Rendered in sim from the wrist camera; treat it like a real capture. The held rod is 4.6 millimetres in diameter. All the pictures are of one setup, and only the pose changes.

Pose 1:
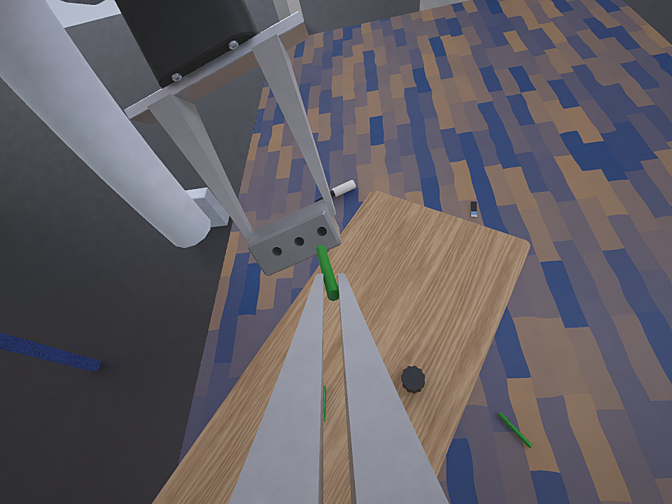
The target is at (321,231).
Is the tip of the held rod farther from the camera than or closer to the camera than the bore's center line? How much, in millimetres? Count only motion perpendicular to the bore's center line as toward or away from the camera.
closer, 3 mm
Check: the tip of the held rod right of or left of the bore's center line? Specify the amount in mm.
0 mm

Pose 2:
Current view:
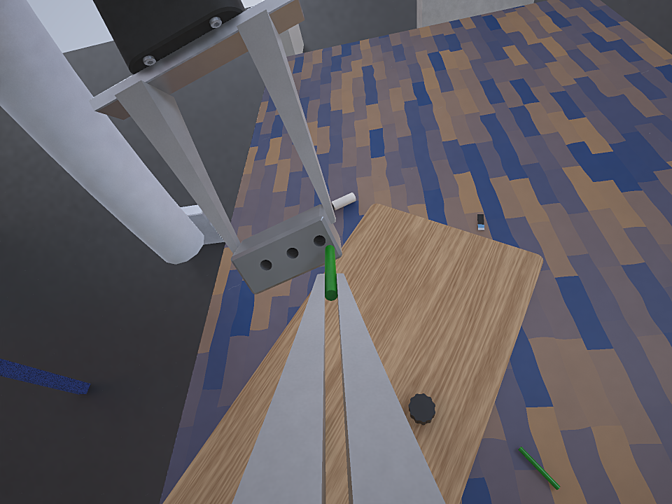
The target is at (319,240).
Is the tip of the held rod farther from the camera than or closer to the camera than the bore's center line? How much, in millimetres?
farther, 4 mm
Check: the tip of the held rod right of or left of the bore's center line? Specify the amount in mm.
right, 5 mm
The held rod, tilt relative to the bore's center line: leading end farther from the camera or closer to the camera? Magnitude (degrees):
closer, 3°

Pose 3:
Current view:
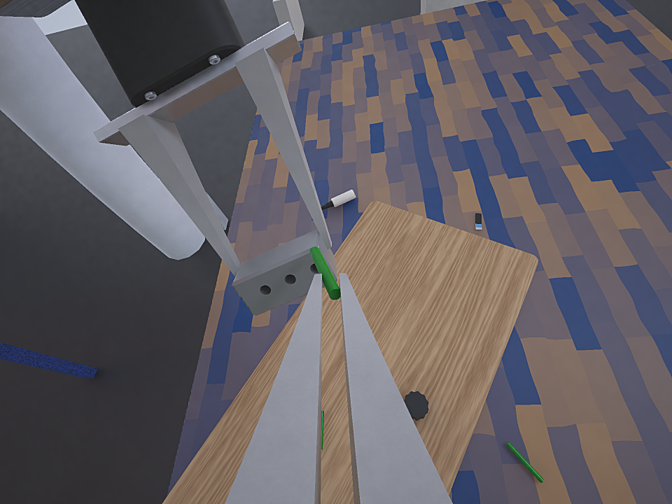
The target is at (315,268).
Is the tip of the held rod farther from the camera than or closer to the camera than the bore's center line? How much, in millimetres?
closer, 11 mm
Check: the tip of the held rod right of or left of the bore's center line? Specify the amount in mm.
left, 1 mm
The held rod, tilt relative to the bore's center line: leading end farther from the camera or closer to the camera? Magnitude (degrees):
farther, 2°

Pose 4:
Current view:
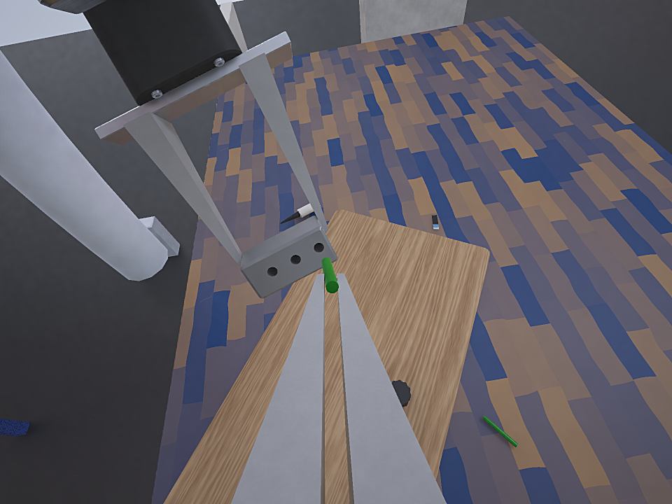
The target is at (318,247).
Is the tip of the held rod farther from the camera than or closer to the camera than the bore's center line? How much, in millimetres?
closer, 2 mm
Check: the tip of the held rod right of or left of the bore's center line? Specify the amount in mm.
right, 1 mm
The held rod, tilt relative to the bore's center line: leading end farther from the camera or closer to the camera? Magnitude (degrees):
farther, 12°

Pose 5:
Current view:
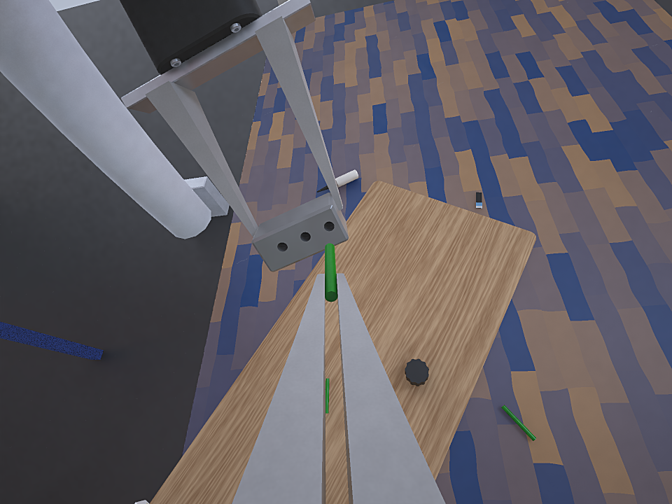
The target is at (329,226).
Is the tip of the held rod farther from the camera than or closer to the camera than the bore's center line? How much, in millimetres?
0 mm
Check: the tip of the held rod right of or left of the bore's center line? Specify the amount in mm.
0 mm
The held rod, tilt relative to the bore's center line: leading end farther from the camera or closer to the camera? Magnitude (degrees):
0°

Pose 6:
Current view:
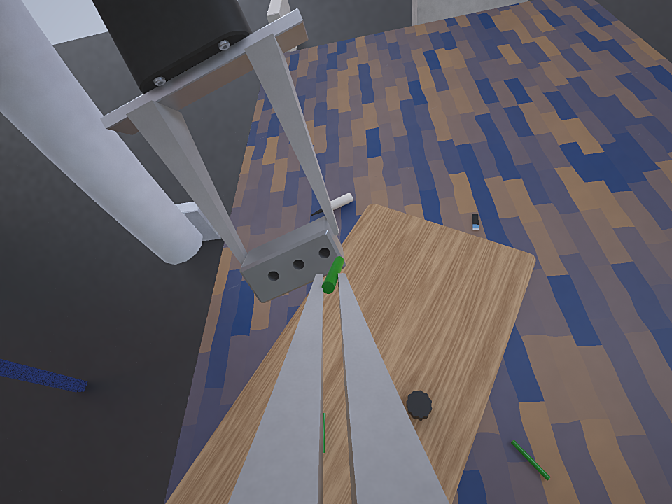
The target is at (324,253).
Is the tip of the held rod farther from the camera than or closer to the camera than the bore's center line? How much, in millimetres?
farther, 1 mm
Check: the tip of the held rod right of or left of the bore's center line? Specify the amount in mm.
right, 7 mm
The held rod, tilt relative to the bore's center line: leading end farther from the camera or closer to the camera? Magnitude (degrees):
farther, 12°

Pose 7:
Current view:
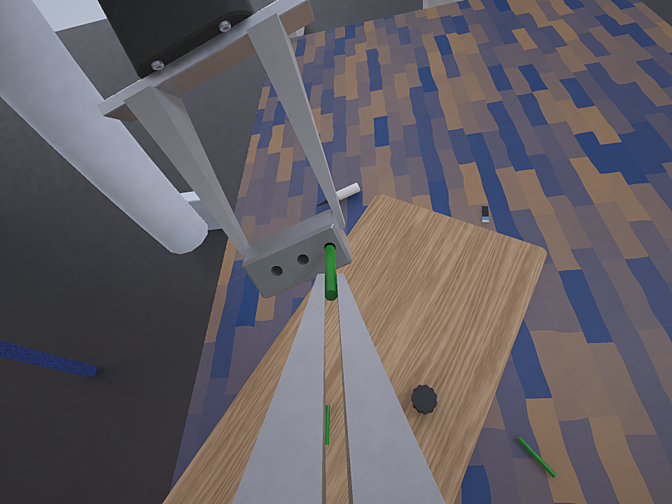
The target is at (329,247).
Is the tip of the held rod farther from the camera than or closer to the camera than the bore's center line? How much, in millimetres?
0 mm
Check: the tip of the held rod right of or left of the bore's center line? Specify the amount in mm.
0 mm
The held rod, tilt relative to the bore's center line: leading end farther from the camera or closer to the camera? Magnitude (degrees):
0°

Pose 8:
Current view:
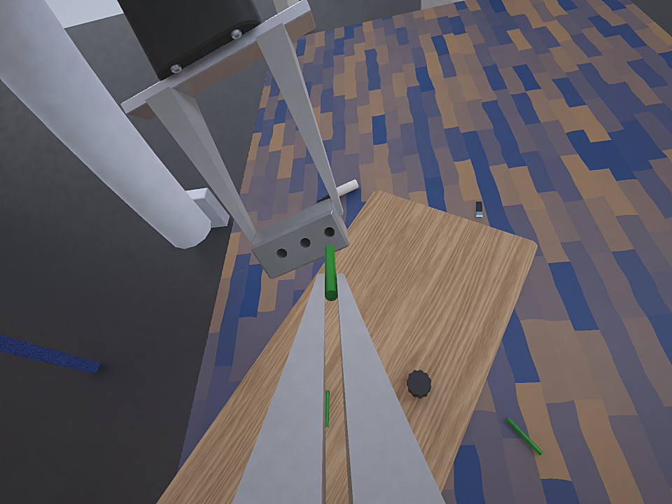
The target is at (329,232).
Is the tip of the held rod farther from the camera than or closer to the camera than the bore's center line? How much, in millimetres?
0 mm
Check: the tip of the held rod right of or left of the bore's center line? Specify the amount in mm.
0 mm
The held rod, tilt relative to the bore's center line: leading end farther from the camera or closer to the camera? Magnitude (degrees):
0°
